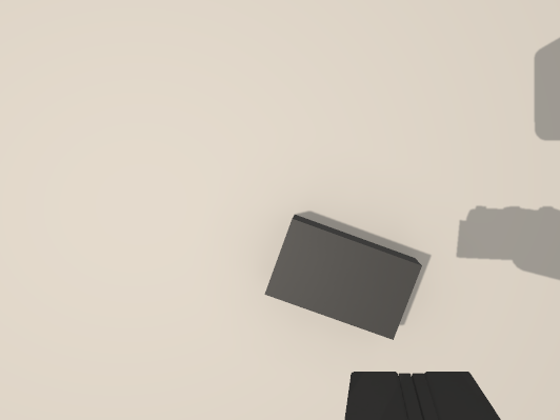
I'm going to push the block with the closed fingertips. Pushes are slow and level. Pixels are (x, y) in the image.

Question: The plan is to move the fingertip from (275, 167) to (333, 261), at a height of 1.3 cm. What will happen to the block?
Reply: It slides, and turns counterclockwise by about 10° (seen from above).
